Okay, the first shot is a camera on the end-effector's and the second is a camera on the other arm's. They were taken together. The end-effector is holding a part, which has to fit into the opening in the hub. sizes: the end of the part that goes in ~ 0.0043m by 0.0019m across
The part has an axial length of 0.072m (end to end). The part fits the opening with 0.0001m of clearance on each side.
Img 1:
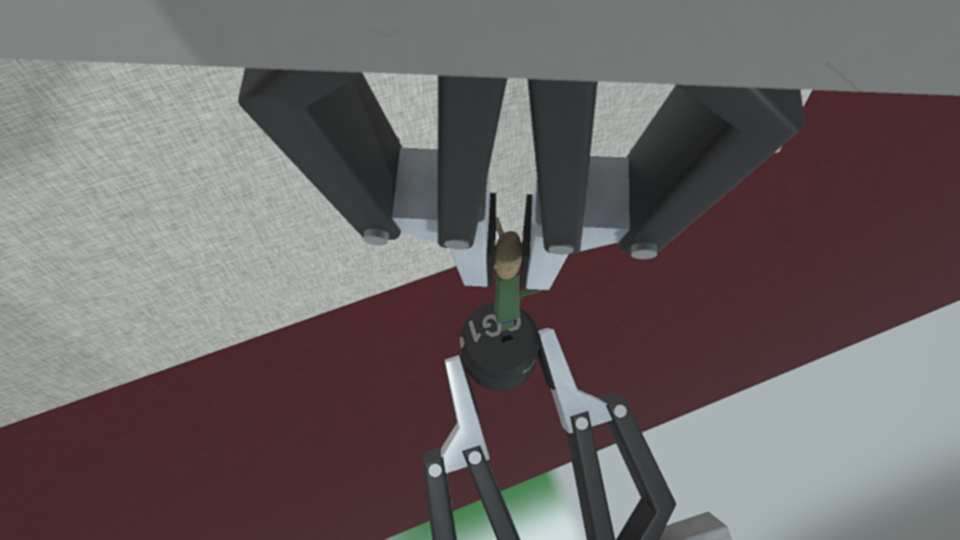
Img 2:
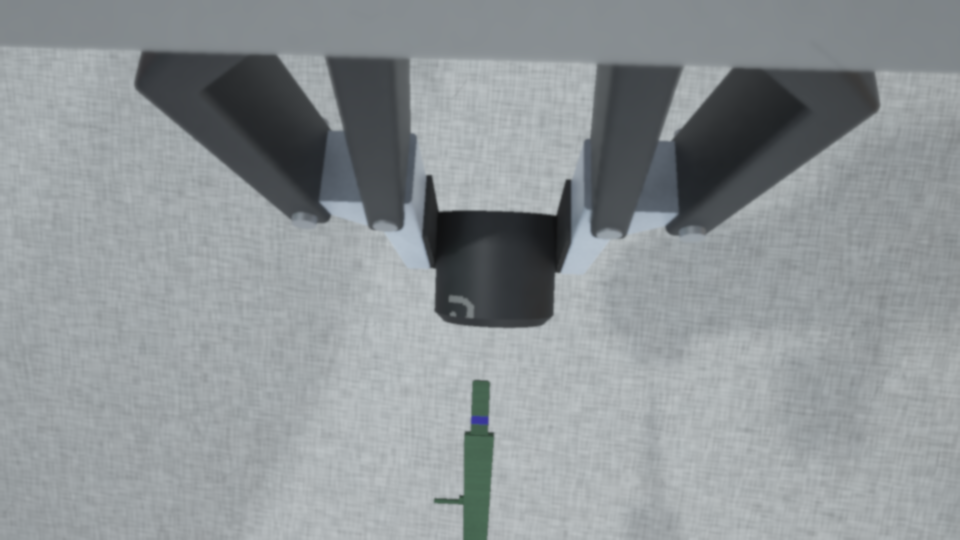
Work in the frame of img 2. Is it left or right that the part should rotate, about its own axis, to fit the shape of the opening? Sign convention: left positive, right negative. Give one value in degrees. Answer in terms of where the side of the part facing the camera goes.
0

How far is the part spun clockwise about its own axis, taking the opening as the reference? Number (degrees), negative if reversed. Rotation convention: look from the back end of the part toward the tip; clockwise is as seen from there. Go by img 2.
0

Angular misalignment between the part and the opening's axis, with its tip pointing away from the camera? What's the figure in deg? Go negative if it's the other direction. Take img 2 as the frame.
0
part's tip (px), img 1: x=506, y=326
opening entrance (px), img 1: x=506, y=337
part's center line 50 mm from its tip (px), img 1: x=507, y=272
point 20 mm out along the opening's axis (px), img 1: x=507, y=321
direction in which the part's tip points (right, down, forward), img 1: [0.03, 0.37, 0.93]
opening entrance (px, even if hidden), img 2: x=483, y=321
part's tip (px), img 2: x=481, y=380
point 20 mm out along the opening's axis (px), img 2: x=480, y=405
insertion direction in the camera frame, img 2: [0.04, -1.00, -0.03]
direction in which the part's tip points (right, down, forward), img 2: [0.04, -1.00, -0.03]
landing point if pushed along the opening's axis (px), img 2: x=483, y=321
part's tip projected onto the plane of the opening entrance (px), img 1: x=506, y=338
